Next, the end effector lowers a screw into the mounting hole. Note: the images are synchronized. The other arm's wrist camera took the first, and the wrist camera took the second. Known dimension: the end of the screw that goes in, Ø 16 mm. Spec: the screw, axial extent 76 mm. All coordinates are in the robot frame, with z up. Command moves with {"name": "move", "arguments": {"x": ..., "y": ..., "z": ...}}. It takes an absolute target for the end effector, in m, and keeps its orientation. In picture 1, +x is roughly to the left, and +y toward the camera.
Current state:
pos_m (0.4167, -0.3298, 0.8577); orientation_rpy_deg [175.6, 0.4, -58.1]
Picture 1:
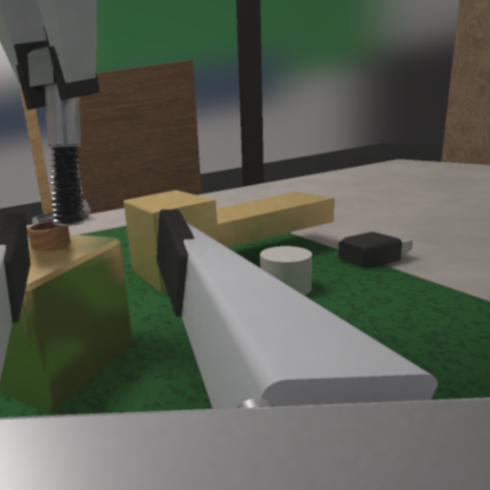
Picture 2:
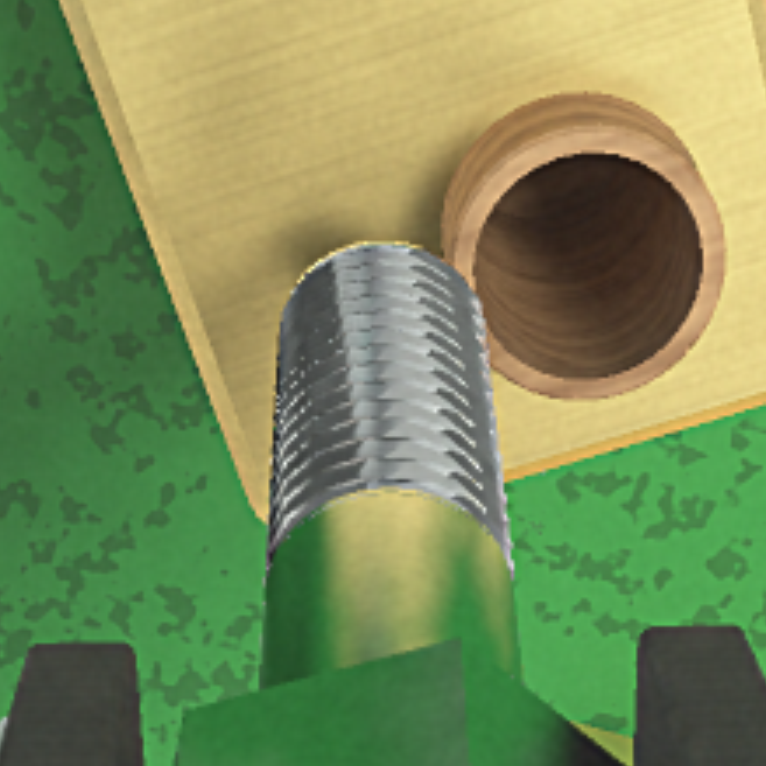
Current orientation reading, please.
[175.6, 0.4, -58.1]
